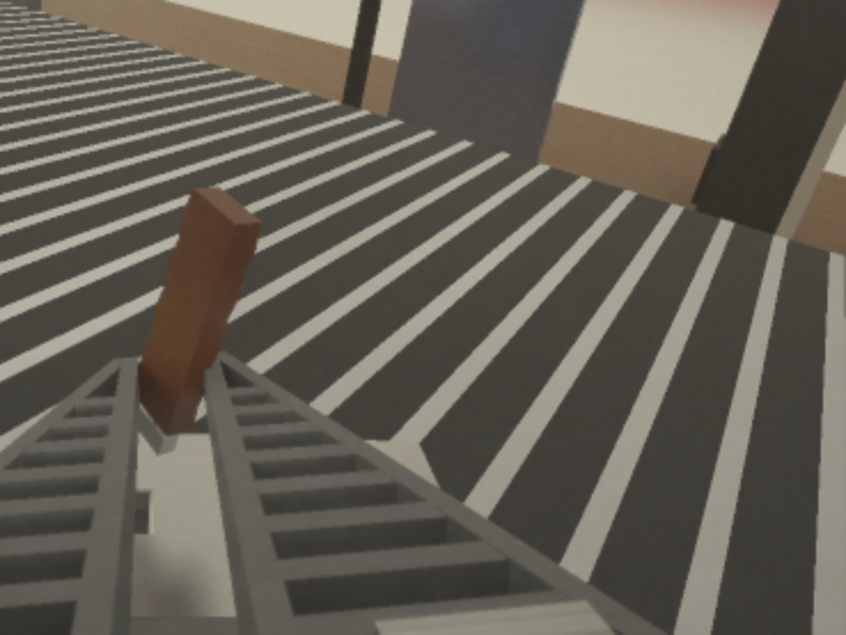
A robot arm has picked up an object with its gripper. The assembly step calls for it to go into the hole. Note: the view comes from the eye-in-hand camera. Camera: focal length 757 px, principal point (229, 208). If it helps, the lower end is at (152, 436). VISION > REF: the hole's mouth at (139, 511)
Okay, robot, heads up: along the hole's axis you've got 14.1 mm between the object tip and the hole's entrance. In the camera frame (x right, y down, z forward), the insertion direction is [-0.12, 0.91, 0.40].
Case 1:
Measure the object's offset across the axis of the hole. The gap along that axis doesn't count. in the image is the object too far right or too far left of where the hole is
too far right
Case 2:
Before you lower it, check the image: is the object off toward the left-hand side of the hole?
No
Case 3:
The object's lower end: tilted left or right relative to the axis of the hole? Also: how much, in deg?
9° left
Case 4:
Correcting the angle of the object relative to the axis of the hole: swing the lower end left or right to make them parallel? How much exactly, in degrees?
9° right
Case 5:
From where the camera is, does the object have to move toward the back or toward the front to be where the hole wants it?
front
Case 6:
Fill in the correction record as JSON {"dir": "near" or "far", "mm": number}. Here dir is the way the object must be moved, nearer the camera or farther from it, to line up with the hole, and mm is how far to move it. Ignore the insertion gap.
{"dir": "near", "mm": 4.8}
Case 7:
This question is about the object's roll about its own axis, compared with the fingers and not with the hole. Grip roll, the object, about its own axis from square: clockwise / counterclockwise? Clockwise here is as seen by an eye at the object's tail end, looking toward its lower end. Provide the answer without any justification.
counterclockwise
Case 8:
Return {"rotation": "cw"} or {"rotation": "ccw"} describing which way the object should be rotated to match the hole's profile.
{"rotation": "cw"}
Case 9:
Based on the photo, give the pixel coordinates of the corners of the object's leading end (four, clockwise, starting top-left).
(132, 423), (148, 418), (172, 451), (157, 456)
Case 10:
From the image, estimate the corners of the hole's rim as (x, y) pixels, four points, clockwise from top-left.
(128, 490), (150, 491), (150, 532), (126, 532)
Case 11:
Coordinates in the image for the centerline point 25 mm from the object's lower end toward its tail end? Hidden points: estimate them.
(186, 331)
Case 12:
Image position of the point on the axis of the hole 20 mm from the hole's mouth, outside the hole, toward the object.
(147, 428)
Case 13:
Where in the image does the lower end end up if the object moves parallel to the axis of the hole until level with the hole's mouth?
(146, 492)
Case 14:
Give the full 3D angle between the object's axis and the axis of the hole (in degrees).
9
